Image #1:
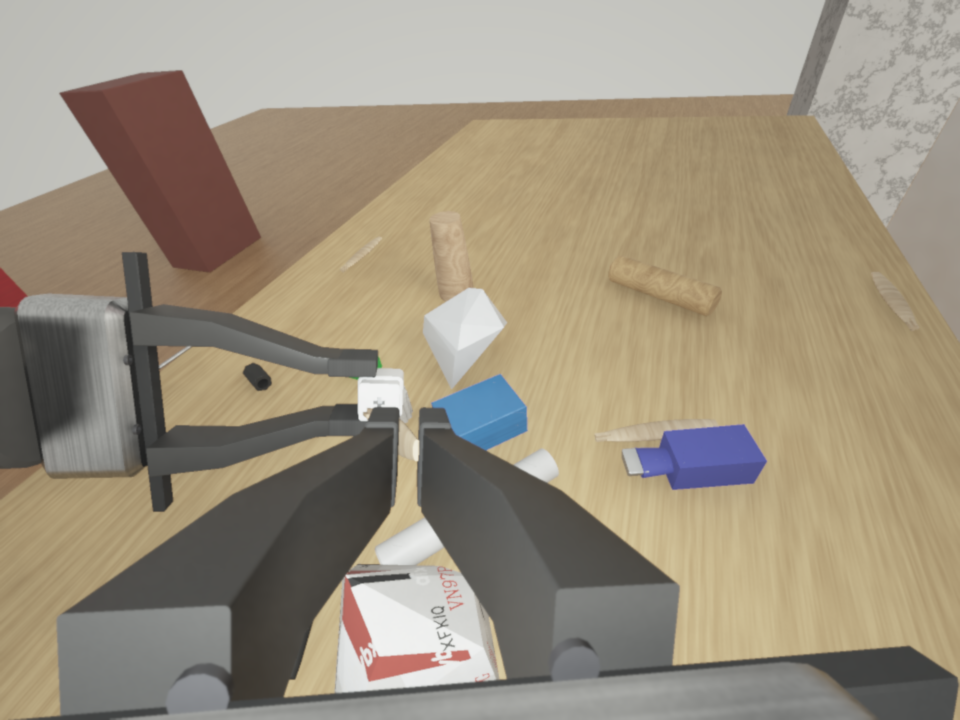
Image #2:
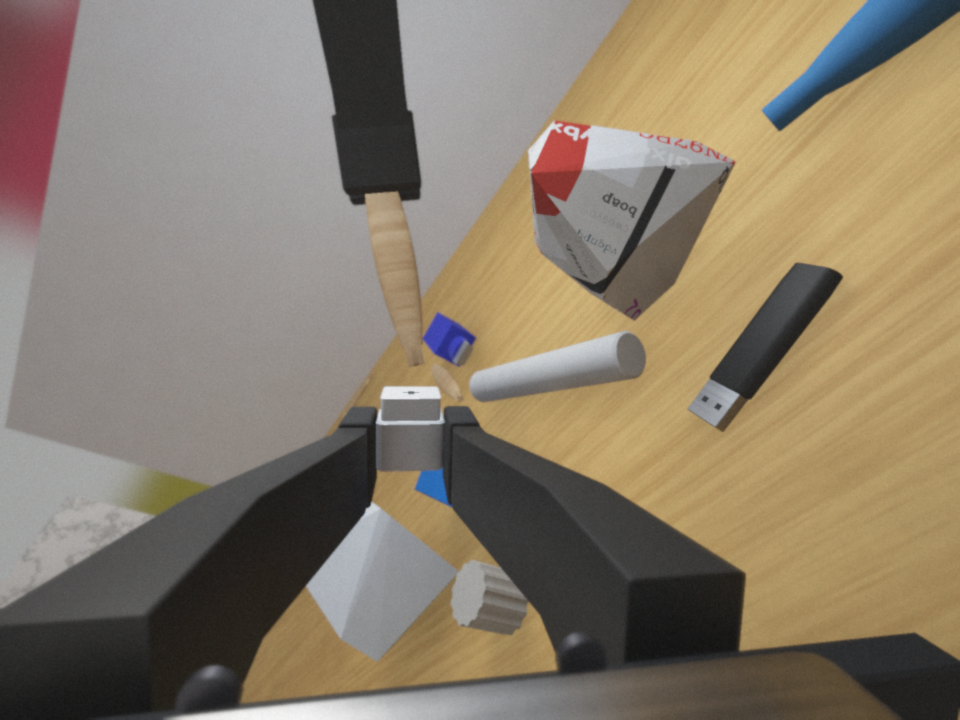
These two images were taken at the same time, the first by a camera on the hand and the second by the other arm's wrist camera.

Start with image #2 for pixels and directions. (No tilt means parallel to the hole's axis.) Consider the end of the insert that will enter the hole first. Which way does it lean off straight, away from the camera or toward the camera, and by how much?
Toward the camera, 17°

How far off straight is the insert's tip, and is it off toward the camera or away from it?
17°, toward the camera

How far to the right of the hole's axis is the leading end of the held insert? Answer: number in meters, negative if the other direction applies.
0.0017

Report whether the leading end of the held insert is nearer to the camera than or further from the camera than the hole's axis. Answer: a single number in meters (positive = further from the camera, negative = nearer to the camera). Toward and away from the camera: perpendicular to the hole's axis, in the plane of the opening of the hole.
-0.0042

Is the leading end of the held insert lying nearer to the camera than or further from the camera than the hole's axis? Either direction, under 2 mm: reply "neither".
Nearer

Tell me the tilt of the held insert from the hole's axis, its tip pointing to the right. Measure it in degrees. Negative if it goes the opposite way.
12
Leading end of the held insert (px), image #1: (368, 413)
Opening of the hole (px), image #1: (379, 402)
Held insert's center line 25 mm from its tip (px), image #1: (380, 422)
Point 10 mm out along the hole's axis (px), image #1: (377, 409)
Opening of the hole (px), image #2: (411, 392)
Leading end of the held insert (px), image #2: (416, 364)
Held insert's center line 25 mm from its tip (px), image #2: (402, 293)
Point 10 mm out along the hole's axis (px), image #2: (411, 363)
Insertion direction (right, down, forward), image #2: [-0.03, 0.99, 0.13]
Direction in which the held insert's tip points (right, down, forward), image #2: [0.22, 0.97, -0.12]
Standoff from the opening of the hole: 0.0103 m
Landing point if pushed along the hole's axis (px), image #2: (416, 395)
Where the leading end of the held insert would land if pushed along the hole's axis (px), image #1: (370, 405)
